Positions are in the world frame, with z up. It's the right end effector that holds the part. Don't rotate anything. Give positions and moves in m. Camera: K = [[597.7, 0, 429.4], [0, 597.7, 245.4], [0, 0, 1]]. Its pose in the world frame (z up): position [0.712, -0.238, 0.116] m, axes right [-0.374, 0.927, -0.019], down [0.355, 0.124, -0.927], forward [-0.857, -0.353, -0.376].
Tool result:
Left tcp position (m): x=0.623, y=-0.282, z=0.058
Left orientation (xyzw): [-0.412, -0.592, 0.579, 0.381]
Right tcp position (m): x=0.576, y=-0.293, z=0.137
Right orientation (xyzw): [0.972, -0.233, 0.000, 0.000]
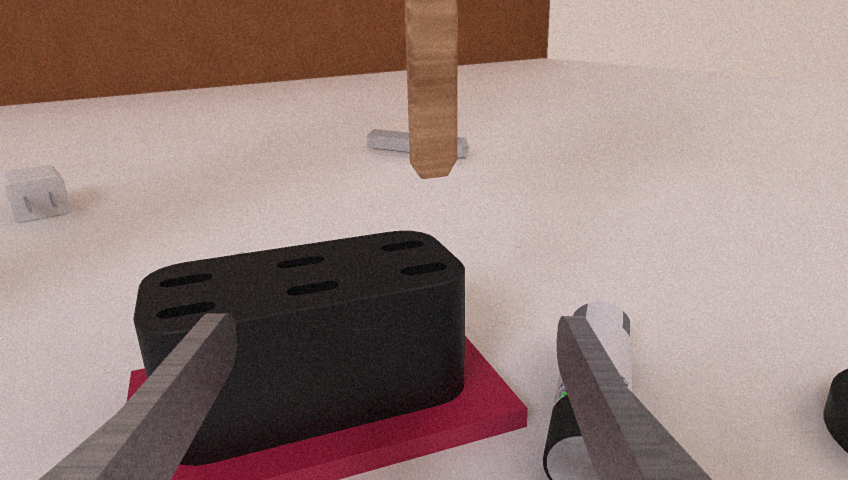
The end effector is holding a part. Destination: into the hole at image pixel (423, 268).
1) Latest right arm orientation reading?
[0.972, -0.233, 0.000, 0.000]
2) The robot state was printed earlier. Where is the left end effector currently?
x=0.623, y=-0.282, z=0.058
